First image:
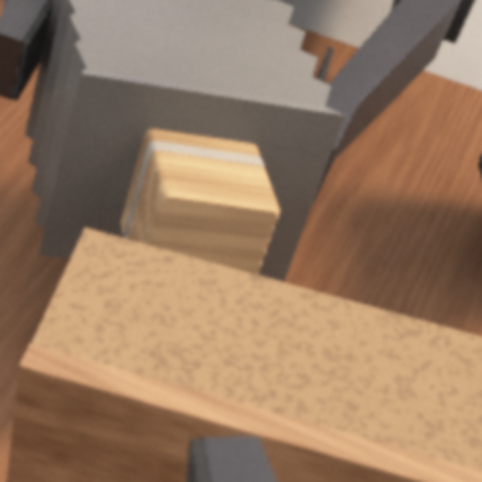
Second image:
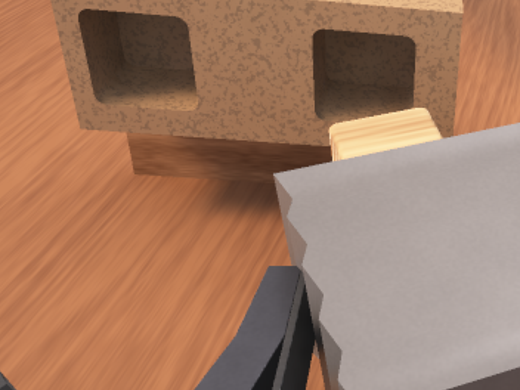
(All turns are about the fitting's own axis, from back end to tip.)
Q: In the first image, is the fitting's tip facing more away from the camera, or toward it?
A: Toward

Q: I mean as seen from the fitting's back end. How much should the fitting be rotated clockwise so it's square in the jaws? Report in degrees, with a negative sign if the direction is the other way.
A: -2
